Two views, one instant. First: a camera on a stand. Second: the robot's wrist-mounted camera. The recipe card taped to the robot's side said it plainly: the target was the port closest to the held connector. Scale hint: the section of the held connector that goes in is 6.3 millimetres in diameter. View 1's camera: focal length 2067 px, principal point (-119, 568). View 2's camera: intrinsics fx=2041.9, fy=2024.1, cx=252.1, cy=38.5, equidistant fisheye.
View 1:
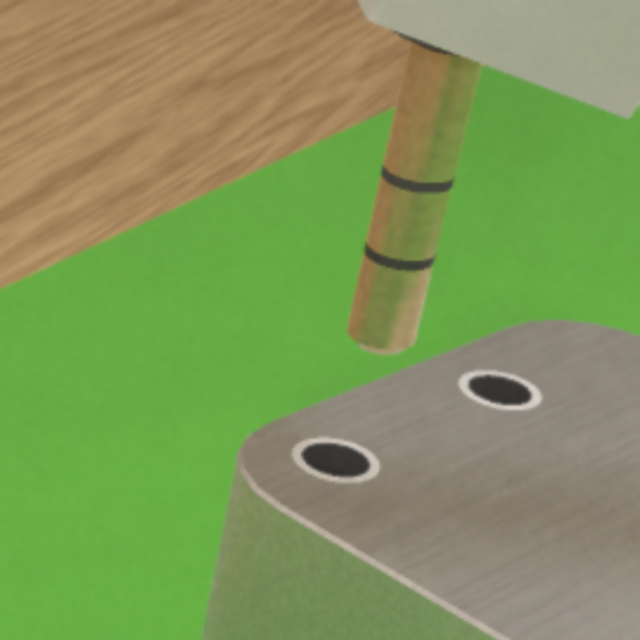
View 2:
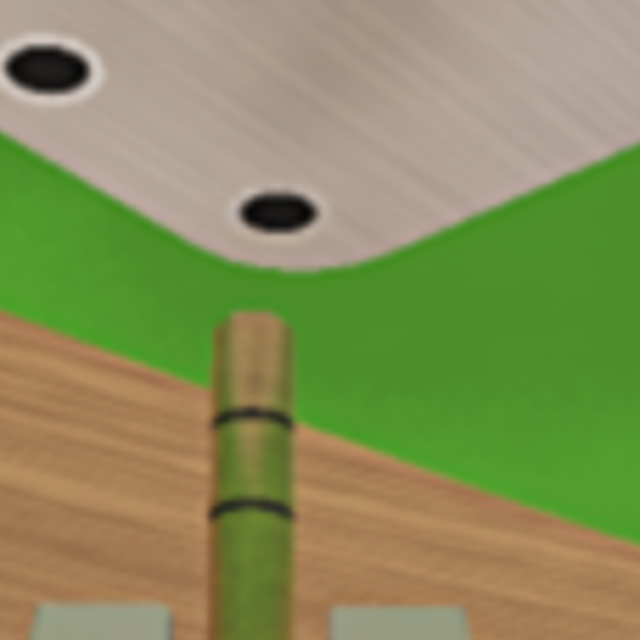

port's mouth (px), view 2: (278, 212)
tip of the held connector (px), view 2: (253, 324)
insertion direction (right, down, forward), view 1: [-0.07, 0.83, 0.55]

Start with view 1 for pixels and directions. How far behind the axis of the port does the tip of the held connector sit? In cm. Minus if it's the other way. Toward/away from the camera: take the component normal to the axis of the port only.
0.24

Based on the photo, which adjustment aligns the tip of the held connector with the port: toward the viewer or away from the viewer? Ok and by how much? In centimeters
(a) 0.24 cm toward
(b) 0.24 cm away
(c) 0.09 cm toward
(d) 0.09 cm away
a

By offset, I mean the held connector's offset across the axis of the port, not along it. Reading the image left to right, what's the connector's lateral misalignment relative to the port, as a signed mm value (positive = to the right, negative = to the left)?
+1.5 mm

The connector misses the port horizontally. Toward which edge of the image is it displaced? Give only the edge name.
right
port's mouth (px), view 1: (335, 460)
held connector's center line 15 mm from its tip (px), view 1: (412, 194)
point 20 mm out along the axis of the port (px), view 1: (378, 270)
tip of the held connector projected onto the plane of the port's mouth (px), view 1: (353, 451)
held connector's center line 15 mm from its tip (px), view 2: (251, 496)
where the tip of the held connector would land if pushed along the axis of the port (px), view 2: (254, 199)
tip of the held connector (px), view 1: (378, 343)
